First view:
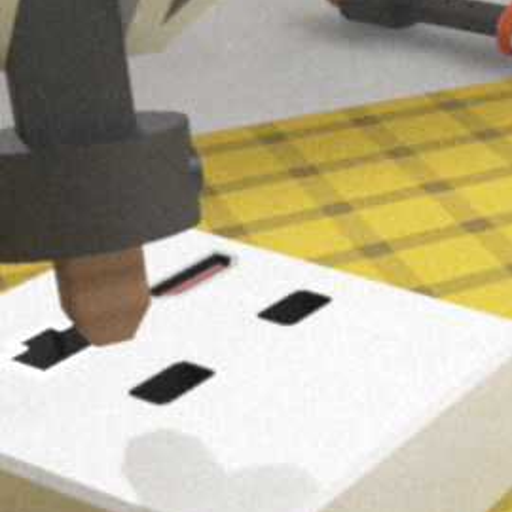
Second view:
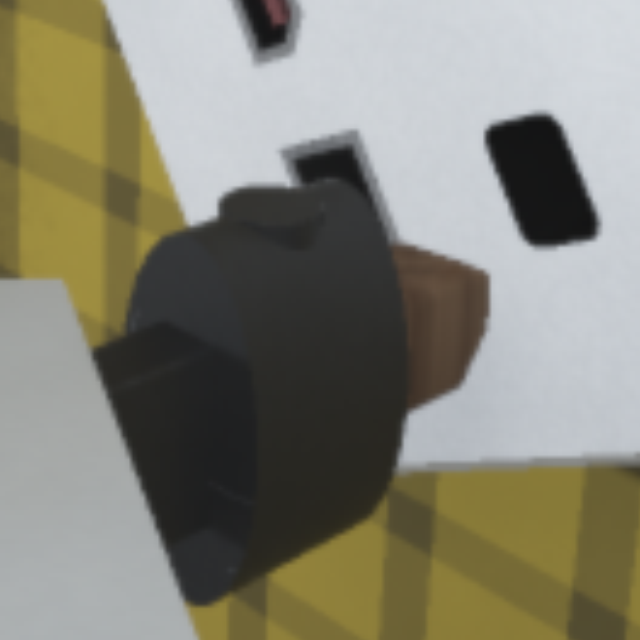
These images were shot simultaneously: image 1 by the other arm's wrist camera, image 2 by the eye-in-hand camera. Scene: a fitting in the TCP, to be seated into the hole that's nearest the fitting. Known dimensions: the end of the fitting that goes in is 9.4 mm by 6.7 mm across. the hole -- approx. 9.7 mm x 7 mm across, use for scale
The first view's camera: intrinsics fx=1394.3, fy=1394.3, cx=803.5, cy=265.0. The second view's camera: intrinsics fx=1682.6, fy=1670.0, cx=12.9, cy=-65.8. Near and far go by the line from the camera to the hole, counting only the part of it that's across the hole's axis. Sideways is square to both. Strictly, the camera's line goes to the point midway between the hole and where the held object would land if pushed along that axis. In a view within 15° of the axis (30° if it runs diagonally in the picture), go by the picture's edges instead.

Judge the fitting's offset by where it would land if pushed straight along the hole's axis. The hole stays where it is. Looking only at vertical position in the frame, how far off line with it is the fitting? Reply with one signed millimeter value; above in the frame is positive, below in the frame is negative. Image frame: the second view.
-4.4 mm

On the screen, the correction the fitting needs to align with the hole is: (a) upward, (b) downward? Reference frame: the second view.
(a) upward

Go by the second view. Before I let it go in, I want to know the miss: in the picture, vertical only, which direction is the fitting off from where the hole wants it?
Down

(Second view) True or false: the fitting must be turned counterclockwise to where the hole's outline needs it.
True

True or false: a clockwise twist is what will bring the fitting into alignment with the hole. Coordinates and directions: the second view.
False

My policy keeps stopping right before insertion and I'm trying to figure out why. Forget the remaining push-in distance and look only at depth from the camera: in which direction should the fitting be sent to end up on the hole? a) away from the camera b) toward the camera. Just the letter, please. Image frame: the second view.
b

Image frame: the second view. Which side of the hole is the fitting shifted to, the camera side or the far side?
The far side, 4.0 mm.

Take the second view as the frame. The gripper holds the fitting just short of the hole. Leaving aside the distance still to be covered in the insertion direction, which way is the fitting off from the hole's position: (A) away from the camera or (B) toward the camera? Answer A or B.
A

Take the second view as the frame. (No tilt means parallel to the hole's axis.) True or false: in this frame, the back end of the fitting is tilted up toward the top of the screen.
True

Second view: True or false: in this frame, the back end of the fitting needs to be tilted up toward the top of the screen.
False
